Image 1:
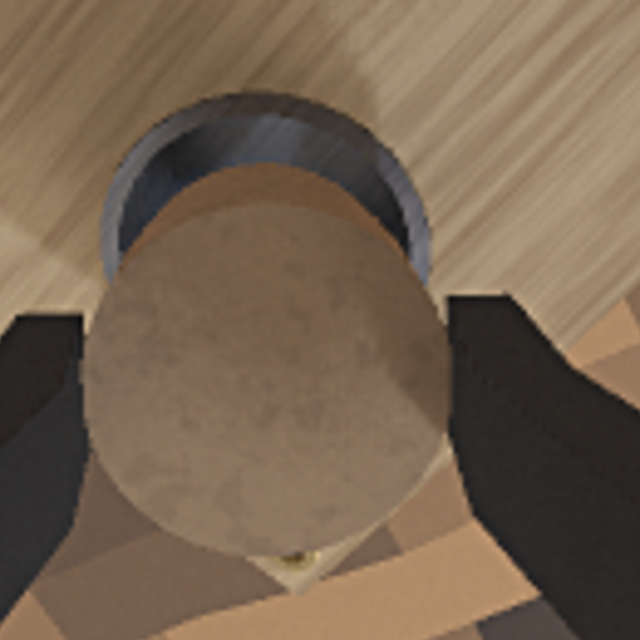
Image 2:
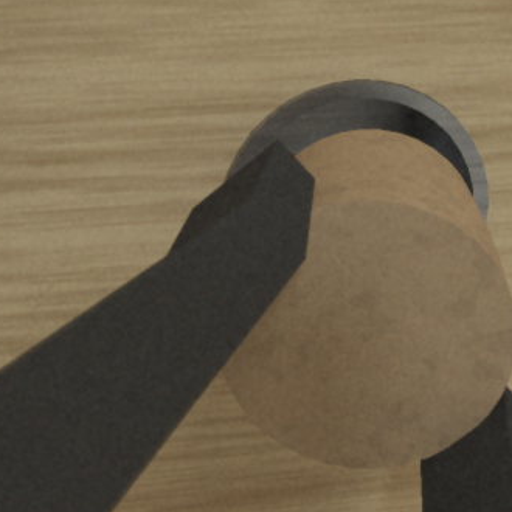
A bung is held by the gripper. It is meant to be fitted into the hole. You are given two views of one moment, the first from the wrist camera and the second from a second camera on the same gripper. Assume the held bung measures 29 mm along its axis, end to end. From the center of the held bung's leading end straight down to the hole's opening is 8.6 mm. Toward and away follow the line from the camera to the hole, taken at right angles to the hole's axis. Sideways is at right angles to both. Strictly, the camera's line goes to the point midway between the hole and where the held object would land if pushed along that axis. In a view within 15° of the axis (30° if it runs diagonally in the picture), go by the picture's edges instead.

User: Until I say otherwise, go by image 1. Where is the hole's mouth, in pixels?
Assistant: [263, 252]
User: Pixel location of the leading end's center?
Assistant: [263, 292]
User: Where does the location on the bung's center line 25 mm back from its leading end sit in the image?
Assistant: [266, 370]
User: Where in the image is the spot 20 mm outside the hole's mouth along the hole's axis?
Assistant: [237, 342]
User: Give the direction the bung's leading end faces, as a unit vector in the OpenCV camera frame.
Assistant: [0.07, -0.29, 0.95]
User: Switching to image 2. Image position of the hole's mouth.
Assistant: [357, 214]
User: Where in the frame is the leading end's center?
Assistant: [369, 231]
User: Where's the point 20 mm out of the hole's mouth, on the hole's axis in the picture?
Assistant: [394, 275]
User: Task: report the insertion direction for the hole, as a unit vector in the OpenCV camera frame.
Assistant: [-0.23, -0.39, 0.89]
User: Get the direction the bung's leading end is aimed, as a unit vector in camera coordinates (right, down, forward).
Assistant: [0.00, -0.41, 0.91]
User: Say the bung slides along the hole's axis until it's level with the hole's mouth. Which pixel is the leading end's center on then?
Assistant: [354, 207]
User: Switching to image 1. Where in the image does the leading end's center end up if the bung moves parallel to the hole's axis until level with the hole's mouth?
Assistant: [273, 255]
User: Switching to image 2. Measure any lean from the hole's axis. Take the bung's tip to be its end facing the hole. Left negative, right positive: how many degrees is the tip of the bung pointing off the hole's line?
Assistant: 12°
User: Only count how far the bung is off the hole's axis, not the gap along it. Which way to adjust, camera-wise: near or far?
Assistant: Far.
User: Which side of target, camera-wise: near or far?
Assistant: Near.
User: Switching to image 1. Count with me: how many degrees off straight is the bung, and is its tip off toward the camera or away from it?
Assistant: 13 degrees, away from the camera.
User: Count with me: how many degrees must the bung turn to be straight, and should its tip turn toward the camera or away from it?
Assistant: 13 degrees, toward the camera.
